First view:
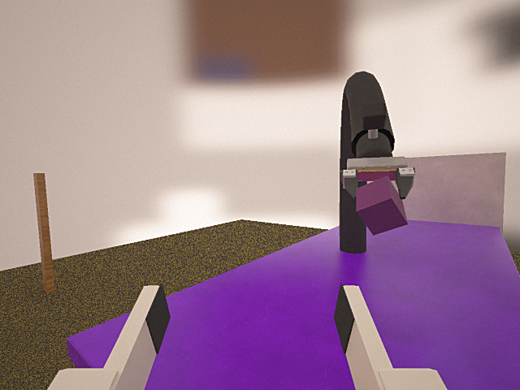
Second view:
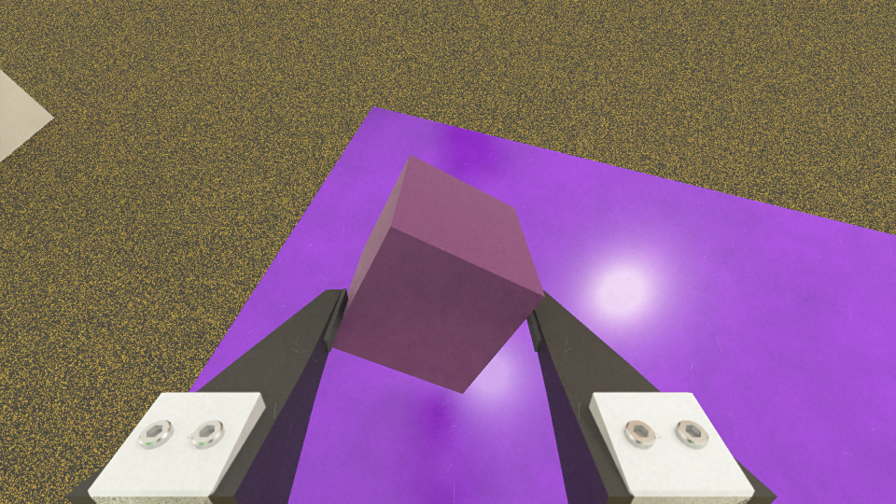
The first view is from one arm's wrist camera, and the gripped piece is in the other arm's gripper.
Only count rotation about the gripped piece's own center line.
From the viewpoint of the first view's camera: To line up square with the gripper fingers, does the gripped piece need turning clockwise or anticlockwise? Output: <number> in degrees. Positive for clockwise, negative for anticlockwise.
+28

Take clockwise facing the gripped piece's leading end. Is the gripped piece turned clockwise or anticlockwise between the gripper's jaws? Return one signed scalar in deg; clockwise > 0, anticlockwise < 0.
-28
